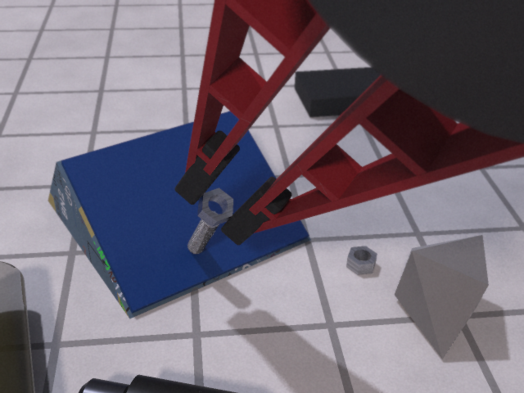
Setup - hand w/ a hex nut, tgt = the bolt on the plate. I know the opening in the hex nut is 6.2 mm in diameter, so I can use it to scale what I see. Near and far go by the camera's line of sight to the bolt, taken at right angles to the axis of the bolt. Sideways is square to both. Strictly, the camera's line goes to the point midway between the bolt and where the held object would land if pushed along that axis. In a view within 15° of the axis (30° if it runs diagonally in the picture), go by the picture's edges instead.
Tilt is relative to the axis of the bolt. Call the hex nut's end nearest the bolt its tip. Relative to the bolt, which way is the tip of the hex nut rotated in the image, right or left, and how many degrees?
Left, 6 degrees
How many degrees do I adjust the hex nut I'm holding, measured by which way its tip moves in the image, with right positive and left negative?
6°
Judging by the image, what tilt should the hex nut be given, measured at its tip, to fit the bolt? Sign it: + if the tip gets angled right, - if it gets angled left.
6°
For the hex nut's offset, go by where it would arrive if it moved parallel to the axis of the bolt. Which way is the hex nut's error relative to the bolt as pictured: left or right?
Left
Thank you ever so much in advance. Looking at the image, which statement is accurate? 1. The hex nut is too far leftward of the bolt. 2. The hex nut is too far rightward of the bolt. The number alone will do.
1
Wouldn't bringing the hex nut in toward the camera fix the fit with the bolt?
No
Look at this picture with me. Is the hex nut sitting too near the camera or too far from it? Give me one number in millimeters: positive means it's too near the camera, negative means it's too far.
+1.4 mm
